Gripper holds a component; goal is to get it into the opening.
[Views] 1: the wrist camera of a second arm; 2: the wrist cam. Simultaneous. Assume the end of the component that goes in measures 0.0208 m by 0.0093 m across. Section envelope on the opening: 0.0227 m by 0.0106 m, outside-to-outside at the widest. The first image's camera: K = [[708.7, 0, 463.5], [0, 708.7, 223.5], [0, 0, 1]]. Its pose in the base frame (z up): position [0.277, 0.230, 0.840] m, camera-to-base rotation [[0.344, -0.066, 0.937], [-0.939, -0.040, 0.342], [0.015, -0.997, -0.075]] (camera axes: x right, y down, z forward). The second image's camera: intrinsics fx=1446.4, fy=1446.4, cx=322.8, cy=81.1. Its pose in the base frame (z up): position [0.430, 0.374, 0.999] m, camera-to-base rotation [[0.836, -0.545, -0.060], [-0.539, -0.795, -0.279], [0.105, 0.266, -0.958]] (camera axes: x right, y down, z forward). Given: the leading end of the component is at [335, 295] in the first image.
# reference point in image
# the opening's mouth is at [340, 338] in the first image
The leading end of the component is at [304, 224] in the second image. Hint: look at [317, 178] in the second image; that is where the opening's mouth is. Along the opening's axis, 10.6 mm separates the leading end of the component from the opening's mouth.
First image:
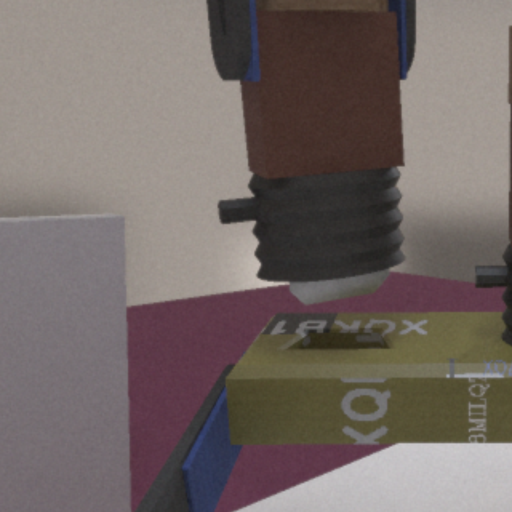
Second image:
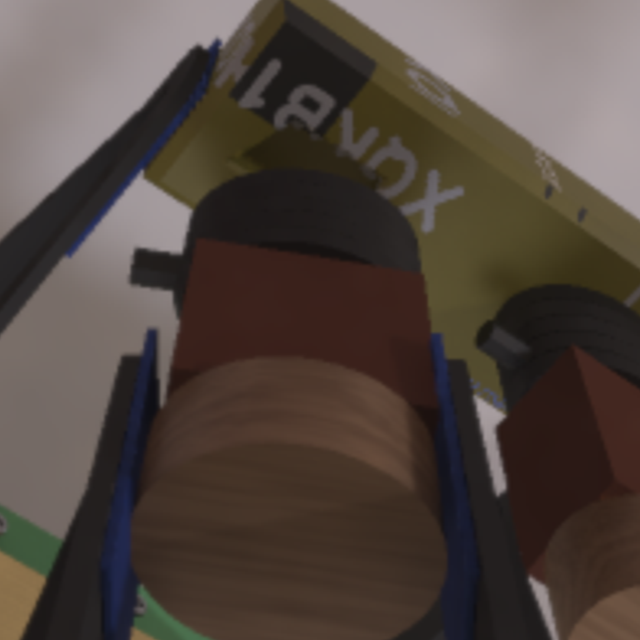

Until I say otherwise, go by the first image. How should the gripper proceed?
Roll the component 27° clockwise, as seen from its back end. Shift the component 0.7 mm right and 2.6 mm to the far side. Then slide it straight in.
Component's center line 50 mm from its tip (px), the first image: [316, 47]
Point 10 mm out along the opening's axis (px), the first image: [339, 293]
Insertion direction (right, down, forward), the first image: [0.00, 0.98, 0.21]
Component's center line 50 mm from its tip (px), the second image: [294, 426]
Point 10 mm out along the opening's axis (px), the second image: [317, 209]
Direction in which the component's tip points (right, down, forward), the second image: [0.01, -0.33, 0.95]
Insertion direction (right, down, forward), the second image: [-0.01, -0.36, 0.93]
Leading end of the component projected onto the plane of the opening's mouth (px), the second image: [304, 191]
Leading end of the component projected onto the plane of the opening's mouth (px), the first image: [337, 343]
